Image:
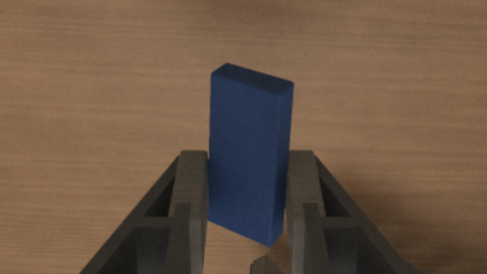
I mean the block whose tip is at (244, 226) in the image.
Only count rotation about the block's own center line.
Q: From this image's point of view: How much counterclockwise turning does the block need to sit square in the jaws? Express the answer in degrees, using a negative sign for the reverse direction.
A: +29.7

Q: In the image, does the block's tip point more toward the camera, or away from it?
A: Away

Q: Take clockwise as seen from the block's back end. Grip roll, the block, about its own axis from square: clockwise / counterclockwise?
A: Clockwise

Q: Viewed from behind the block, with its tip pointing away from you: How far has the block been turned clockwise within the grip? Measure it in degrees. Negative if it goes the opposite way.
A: +29.7

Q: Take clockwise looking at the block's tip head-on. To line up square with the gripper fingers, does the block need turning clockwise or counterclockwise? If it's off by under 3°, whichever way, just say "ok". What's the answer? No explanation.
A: Clockwise
